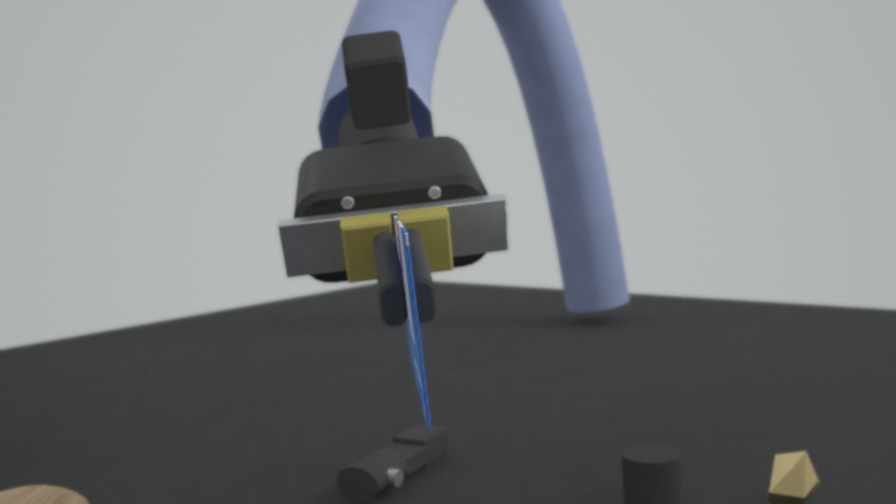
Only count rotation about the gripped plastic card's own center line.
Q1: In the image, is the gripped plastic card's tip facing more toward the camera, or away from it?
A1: toward
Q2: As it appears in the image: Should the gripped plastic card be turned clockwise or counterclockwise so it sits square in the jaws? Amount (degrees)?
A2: 0°
